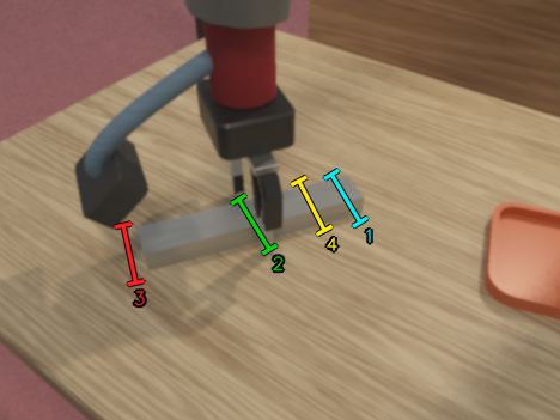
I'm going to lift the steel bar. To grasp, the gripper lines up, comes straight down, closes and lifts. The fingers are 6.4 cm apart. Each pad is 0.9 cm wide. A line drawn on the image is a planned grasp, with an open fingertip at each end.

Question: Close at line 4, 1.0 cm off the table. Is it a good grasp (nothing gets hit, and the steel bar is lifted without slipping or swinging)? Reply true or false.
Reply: false
